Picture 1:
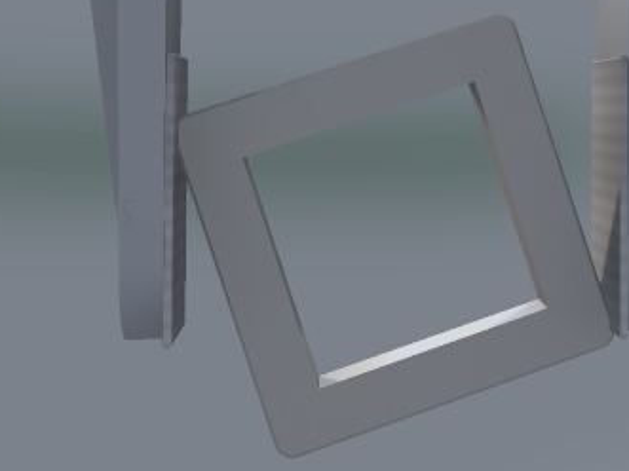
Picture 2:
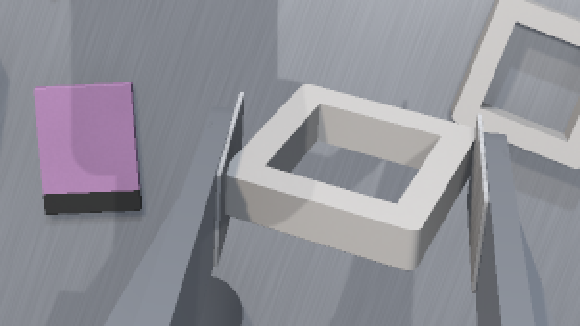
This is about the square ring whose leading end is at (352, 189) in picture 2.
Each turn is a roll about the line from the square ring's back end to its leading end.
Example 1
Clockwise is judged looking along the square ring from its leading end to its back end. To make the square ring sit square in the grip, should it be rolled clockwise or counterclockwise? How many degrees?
Clockwise, 18°

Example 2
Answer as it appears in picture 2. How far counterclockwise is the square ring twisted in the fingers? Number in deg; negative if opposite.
-18

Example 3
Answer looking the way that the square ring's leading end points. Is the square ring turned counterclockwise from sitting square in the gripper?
No

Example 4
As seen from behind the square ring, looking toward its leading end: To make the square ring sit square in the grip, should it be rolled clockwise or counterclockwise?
Counterclockwise

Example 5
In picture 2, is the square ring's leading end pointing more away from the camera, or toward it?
Away
